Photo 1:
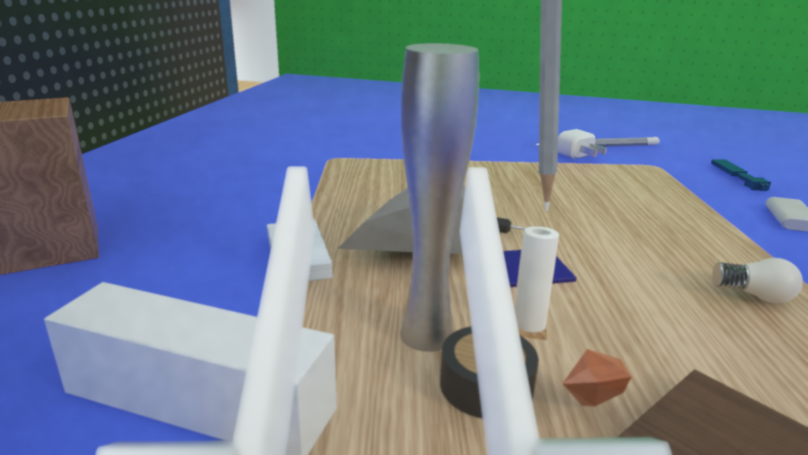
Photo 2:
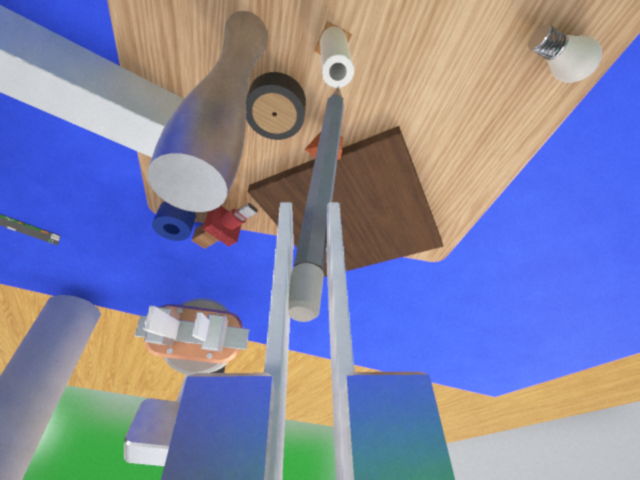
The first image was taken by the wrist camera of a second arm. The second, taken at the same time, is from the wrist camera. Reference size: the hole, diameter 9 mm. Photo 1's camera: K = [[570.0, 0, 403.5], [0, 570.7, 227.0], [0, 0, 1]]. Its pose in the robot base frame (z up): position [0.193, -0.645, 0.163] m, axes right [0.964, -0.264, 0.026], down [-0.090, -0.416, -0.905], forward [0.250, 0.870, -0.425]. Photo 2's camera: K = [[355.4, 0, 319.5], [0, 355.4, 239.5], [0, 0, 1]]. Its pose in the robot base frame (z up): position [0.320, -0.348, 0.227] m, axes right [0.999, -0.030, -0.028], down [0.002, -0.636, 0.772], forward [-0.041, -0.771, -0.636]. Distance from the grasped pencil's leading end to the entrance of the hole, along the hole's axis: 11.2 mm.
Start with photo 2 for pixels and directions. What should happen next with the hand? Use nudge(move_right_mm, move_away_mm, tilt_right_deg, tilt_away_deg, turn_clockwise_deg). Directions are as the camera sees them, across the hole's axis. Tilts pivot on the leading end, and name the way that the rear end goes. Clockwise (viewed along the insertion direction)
nudge(0.7, -2.7, 7, 1, 0)
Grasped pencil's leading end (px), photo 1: (546, 210)
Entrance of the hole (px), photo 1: (541, 231)
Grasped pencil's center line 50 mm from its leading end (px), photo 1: (549, 100)
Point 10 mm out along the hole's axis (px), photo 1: (544, 211)
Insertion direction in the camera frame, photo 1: [-0.05, 0.94, 0.33]
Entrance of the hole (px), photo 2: (337, 71)
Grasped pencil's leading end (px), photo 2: (338, 86)
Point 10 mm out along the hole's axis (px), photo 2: (339, 79)
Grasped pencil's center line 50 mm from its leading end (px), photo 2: (329, 138)
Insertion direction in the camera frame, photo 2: [-0.02, -0.70, 0.71]
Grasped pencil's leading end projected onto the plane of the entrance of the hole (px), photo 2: (337, 77)
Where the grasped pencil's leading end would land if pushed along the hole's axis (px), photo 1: (543, 233)
